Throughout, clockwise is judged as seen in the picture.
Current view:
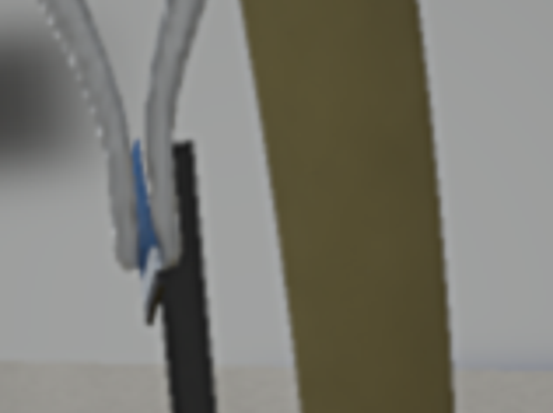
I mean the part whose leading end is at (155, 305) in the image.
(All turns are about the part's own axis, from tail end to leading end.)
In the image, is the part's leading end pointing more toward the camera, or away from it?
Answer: toward

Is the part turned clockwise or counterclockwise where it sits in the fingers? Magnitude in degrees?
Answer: clockwise, 17°
